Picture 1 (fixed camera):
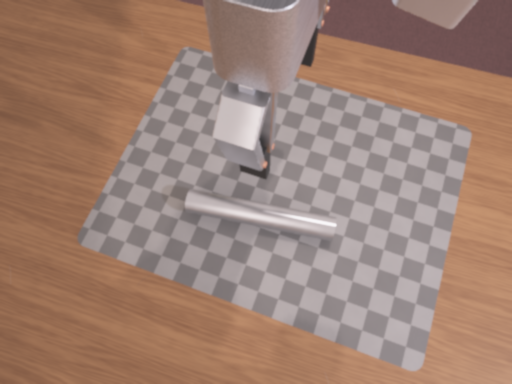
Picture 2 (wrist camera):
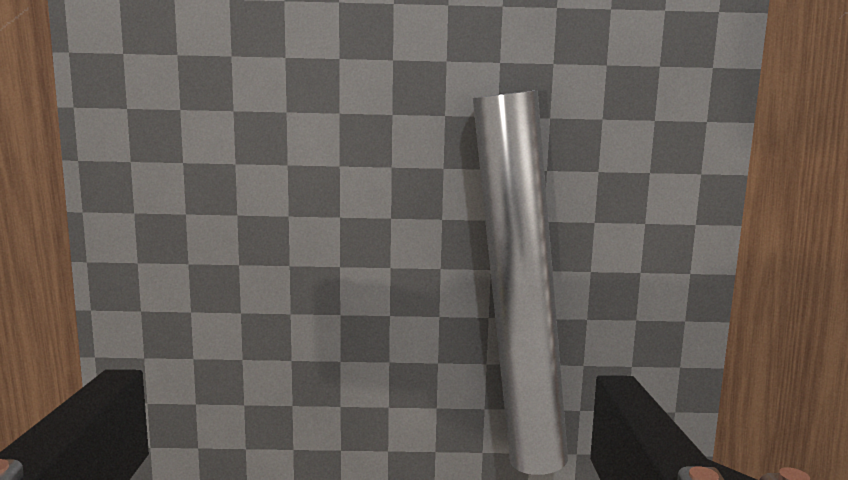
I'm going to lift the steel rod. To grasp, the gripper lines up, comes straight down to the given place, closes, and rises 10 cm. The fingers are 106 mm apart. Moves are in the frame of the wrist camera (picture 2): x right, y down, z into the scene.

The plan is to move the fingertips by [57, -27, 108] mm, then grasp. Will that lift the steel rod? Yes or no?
Yes
